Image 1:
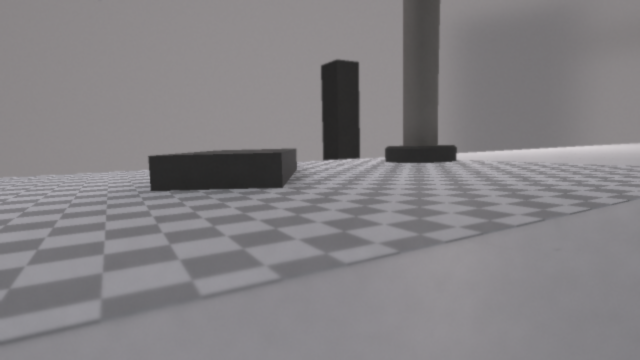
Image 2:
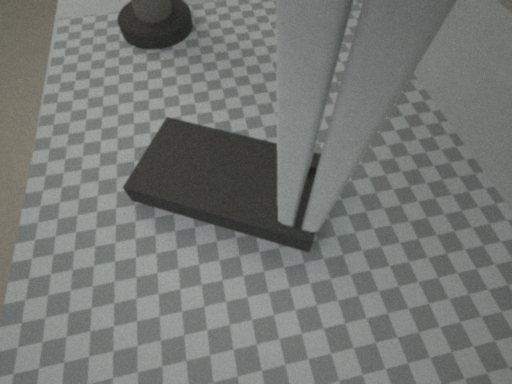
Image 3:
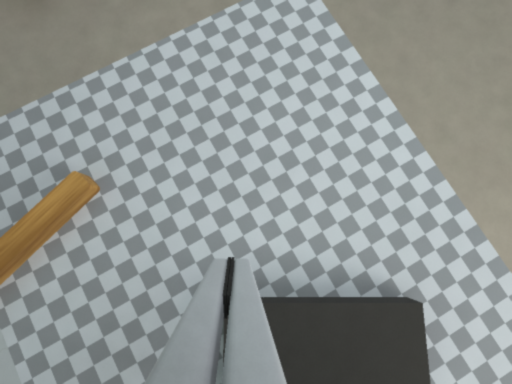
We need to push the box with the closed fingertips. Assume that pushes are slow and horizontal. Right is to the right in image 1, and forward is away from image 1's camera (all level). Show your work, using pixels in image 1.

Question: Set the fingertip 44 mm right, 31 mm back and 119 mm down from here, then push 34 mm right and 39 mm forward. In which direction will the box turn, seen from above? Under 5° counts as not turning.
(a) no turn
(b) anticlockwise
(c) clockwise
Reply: Center of mass: (242, 164)
Path: (146, 186) to (223, 178)
Looking along the push, its line passes 38 mm right of the center of mass.
Pushing on the right turns it counterclockwise.
Answer: b
